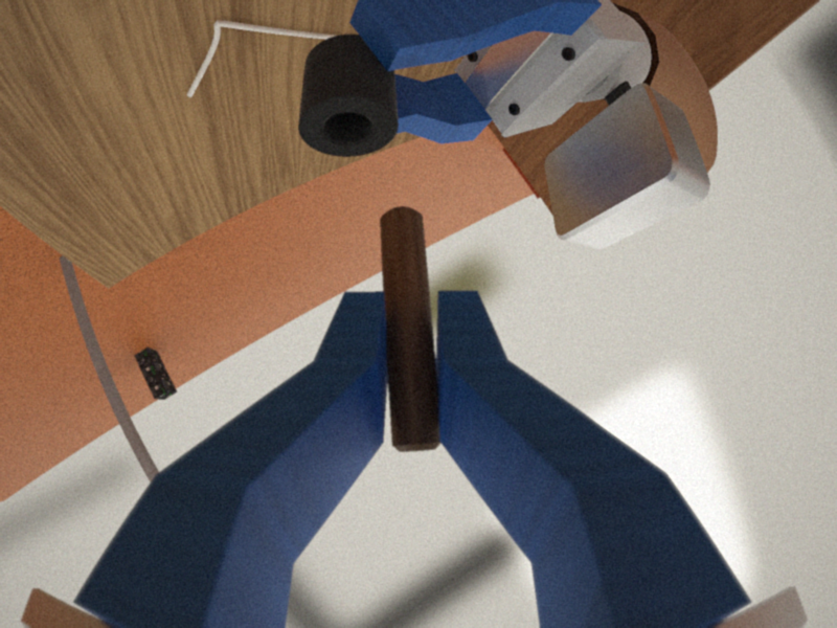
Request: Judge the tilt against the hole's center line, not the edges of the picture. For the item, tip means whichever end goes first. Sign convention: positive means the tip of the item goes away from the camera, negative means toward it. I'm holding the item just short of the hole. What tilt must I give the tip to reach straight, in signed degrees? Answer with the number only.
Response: -5.1

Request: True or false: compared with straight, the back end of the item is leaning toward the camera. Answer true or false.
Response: true

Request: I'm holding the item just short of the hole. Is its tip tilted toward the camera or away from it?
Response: Away from the camera.

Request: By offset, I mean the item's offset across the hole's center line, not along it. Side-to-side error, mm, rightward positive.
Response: 11.6 mm

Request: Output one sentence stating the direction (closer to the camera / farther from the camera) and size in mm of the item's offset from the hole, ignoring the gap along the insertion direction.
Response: The item is 4.4 mm farther from the camera.

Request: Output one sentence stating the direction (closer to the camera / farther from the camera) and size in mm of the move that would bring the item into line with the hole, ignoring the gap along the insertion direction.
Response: Move it 4.4 mm closer to the camera.

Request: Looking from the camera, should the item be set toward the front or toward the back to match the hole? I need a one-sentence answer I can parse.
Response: It should be set toward the front.
